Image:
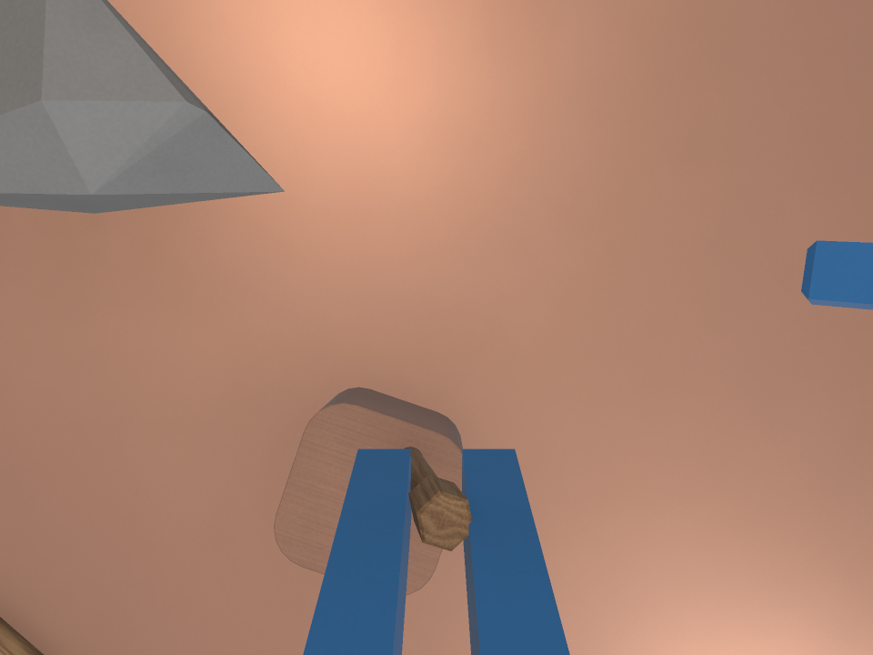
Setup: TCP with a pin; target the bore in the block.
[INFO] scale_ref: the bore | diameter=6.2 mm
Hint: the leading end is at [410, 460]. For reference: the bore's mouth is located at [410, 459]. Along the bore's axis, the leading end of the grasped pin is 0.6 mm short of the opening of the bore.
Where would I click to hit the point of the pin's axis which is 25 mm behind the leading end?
[422, 481]

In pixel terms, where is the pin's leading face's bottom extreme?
[410, 472]

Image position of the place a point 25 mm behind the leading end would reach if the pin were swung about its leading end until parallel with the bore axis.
[404, 490]

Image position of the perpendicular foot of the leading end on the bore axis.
[410, 460]

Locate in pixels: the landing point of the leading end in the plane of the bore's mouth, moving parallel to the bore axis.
[410, 459]

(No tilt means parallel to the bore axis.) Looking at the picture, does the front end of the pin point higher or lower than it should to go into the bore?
lower

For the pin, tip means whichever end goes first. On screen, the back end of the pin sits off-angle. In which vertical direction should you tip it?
Down
